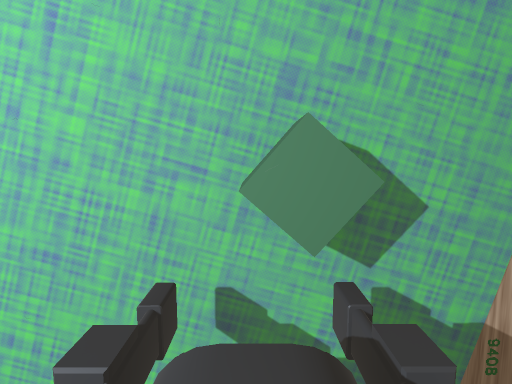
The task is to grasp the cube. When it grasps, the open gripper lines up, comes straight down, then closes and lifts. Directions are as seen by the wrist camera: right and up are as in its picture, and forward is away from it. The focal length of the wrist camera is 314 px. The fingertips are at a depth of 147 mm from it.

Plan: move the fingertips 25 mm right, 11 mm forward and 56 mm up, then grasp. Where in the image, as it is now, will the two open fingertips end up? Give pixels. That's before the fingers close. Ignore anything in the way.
[233, 186] and [377, 186]

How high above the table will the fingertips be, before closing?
13 mm

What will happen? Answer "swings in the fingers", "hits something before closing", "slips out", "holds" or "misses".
holds
